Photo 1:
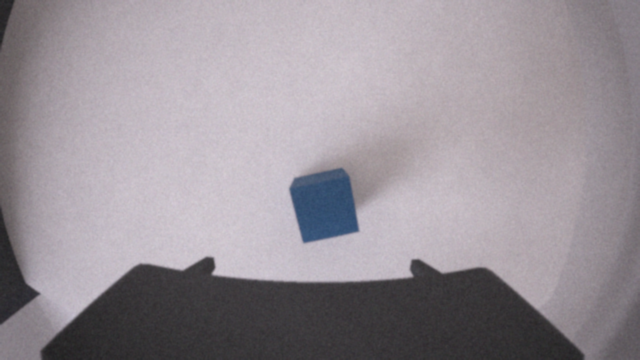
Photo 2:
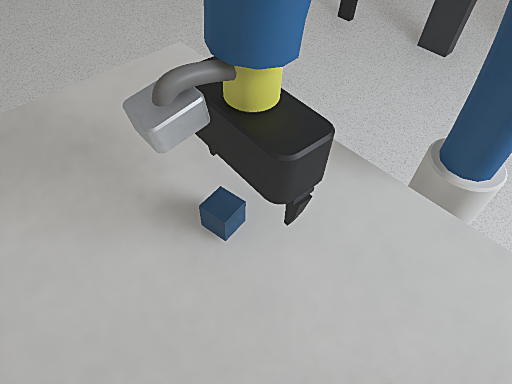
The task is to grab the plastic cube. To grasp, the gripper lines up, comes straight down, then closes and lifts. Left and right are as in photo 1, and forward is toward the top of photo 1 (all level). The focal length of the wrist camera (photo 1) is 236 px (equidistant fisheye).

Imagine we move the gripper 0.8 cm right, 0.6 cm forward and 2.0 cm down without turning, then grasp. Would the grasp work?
No.

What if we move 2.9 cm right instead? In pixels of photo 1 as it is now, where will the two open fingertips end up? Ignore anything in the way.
[264, 265] and [452, 258]

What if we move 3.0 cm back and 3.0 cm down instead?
[237, 277] and [389, 279]
